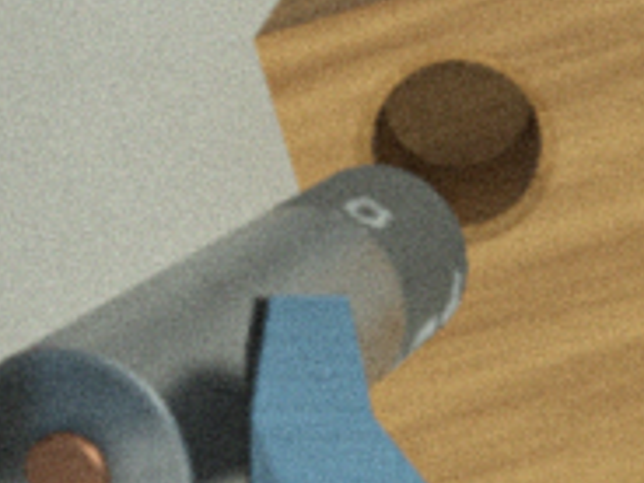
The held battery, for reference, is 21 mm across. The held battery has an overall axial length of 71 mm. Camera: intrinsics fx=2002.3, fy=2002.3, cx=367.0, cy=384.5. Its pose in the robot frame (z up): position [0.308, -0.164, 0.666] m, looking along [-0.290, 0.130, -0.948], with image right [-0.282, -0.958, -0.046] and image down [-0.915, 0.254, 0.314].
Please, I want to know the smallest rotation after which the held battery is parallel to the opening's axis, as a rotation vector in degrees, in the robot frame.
[18, -5, 0]
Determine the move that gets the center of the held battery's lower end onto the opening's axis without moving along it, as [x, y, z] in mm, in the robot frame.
[1.1, -9.0, 0.0]
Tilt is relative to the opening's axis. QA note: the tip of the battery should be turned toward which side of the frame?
Left
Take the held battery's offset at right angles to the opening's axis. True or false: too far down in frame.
True
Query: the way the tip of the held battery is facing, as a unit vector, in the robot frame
[-0.08, -0.30, -0.95]
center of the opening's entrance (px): (456, 147)
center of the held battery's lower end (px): (379, 257)
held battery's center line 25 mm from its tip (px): (291, 318)
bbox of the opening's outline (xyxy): [371, 62, 541, 230]
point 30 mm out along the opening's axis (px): (455, 200)
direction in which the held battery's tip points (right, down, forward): [0.36, -0.30, 0.88]
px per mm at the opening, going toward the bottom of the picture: 7.6
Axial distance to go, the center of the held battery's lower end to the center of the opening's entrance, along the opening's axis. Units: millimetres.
Can't tell exactly when looking along the axis: roughly 34 to 61 mm. A look from the side would settle it.
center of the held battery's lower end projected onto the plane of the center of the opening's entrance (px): (392, 174)
